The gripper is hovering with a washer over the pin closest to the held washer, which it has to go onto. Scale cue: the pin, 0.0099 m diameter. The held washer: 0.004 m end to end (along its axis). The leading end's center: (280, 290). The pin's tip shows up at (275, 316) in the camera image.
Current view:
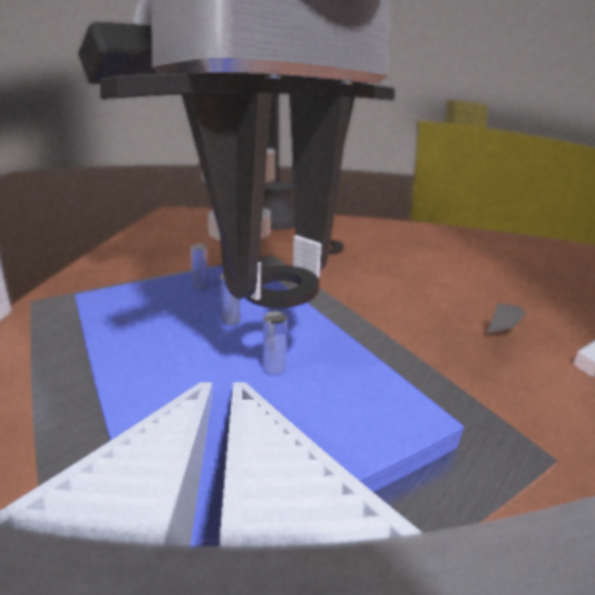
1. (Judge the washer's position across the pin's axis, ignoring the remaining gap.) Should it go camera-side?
No.
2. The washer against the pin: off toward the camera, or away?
toward the camera
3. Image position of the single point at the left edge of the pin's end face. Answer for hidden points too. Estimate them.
(264, 316)
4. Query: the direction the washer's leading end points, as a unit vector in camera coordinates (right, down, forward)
[0.05, 0.89, 0.46]
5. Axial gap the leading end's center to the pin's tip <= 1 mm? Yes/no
no
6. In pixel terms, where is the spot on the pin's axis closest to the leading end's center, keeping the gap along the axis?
(275, 287)
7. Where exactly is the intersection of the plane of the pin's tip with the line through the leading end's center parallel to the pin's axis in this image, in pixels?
(279, 318)
